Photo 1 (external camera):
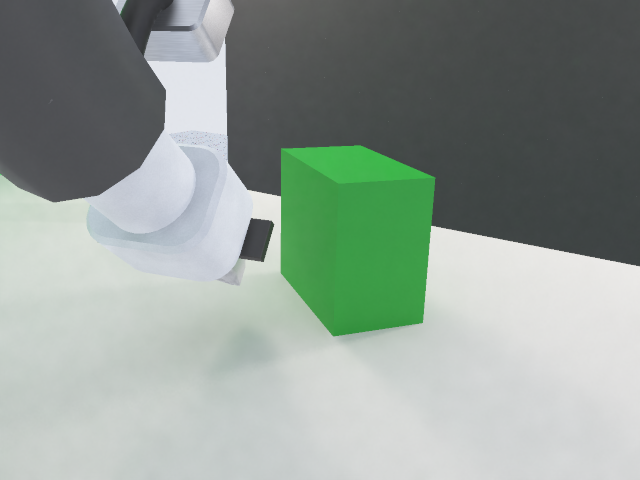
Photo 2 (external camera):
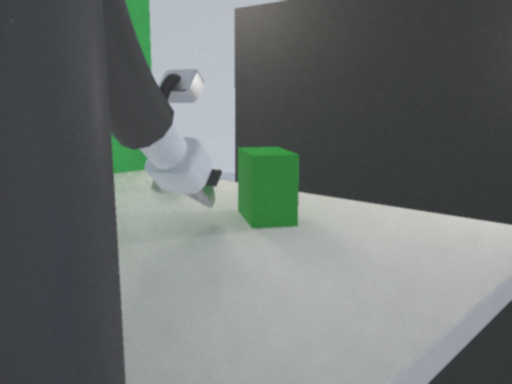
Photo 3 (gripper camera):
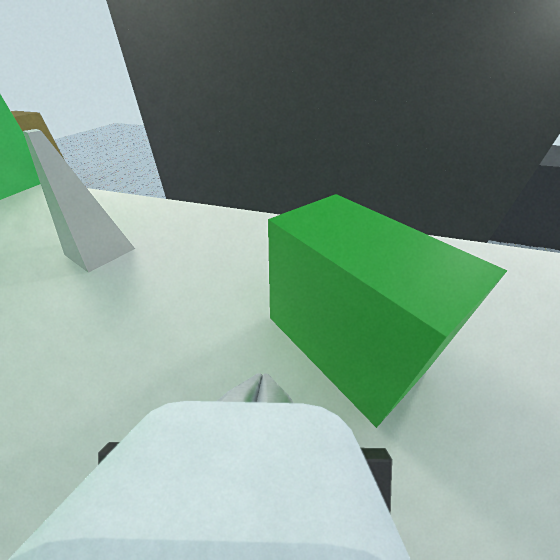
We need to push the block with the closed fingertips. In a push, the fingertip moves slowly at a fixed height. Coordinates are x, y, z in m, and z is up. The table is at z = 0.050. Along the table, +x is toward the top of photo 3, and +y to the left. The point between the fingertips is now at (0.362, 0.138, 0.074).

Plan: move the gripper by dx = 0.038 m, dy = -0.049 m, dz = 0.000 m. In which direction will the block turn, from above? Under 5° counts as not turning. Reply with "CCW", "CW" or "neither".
neither

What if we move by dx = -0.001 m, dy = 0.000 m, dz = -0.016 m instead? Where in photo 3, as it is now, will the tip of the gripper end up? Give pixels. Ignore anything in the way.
(262, 397)

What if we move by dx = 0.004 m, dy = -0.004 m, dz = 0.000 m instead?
(269, 379)

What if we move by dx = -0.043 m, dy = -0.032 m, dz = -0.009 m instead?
(322, 476)

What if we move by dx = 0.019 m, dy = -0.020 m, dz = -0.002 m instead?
(294, 358)

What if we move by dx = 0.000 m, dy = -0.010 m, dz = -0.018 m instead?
(278, 397)

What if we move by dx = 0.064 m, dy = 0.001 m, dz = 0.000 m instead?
(265, 306)
